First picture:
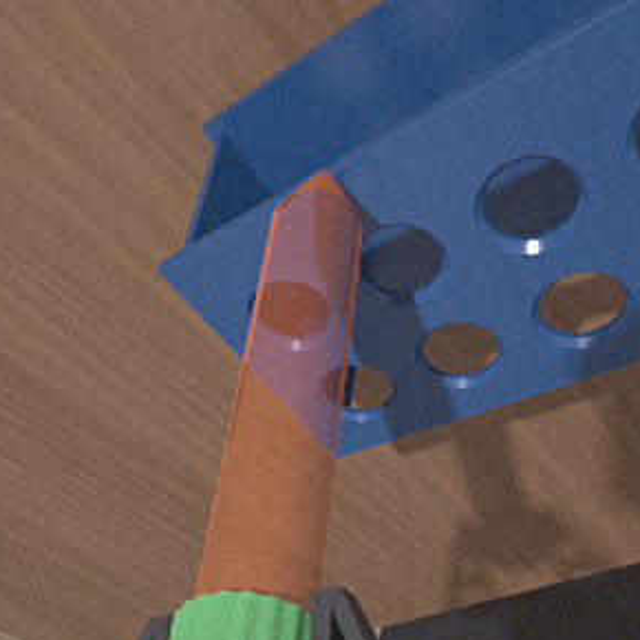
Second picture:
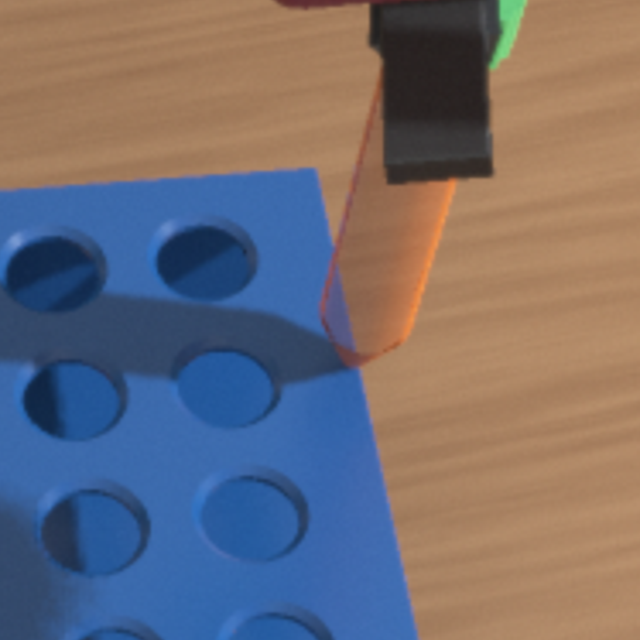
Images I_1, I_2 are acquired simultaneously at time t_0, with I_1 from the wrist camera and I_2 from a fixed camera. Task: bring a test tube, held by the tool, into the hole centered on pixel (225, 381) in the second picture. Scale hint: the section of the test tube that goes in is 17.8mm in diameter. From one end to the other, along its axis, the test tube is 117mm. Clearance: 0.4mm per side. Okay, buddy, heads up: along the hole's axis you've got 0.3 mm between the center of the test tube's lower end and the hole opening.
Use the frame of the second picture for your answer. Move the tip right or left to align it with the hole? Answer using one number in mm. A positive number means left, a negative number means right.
23.3

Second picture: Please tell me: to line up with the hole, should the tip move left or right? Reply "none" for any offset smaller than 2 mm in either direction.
Left
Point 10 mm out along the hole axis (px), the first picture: [394, 300]

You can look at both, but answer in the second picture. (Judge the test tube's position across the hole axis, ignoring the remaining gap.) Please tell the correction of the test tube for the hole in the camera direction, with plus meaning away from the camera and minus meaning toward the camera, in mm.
-10.2 mm

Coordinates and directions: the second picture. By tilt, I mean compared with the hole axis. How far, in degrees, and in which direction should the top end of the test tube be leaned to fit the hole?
2.2° to the left
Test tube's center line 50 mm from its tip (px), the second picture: [394, 212]
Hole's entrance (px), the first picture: [399, 267]
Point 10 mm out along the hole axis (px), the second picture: [230, 351]
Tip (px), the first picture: [324, 181]
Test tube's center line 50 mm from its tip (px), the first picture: [295, 359]
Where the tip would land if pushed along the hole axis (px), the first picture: [325, 180]
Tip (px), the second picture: [353, 358]

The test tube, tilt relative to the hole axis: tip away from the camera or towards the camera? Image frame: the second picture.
Away

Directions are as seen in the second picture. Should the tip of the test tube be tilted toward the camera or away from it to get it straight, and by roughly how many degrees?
Toward the camera, 3.1°
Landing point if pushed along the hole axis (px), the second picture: [353, 359]

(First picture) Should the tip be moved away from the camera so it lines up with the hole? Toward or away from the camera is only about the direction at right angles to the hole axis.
Yes

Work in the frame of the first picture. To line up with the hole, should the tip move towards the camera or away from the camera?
Away
